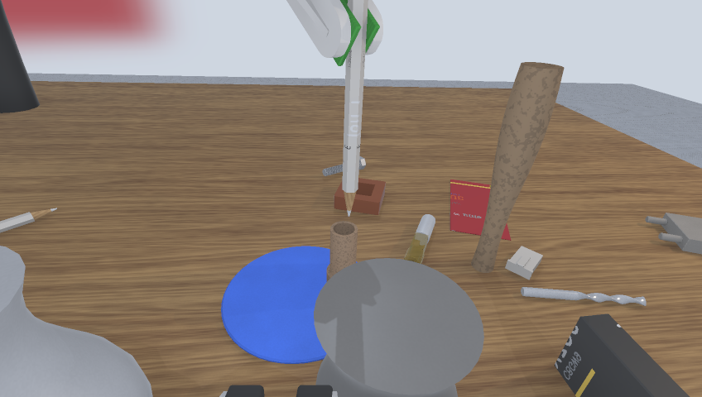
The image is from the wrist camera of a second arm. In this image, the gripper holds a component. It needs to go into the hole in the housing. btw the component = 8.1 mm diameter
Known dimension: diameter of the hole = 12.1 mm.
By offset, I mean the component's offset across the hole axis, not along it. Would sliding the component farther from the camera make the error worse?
No

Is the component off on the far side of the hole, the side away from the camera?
No

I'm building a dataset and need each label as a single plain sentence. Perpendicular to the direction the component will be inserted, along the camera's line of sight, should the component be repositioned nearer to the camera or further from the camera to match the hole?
It should be repositioned further from the camera.

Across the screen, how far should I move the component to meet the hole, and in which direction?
2.4 mm to the left

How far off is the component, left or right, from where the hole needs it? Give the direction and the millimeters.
2.4 mm right
